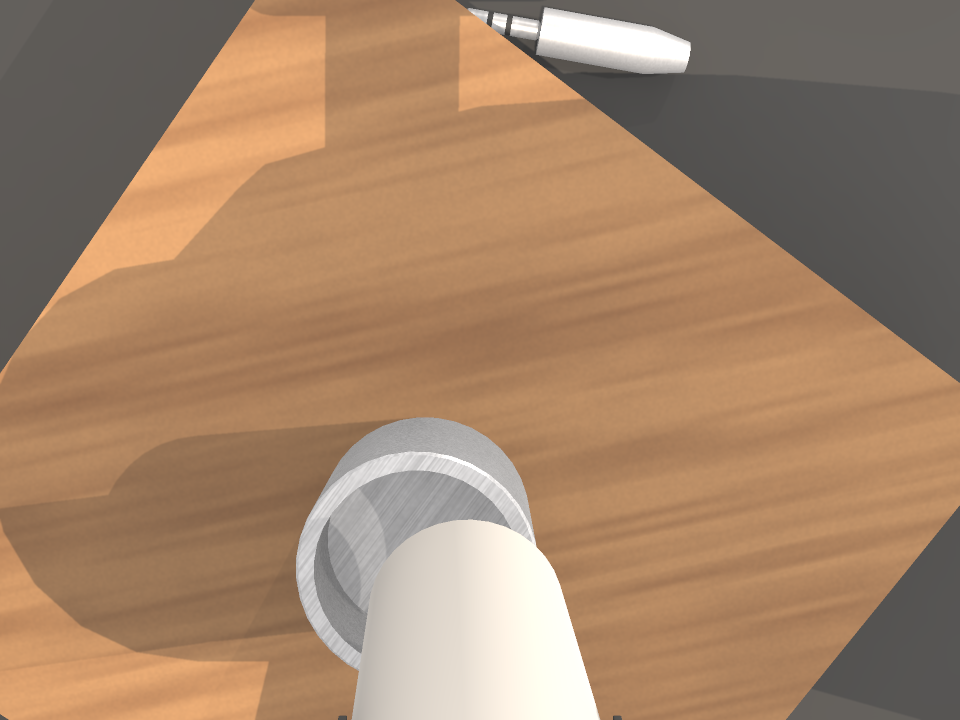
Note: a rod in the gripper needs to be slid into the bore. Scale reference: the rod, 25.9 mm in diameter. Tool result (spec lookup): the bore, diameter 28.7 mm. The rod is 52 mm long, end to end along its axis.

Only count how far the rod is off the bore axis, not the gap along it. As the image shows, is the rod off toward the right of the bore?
Yes
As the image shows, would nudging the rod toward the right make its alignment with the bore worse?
Yes
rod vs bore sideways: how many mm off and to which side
7.1 mm, right
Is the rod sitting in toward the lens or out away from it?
out
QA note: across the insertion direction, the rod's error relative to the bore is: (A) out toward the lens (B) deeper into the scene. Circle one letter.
B
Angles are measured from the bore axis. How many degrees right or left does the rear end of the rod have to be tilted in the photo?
2° left.
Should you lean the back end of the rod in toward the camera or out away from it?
toward
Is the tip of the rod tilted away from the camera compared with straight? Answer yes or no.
no
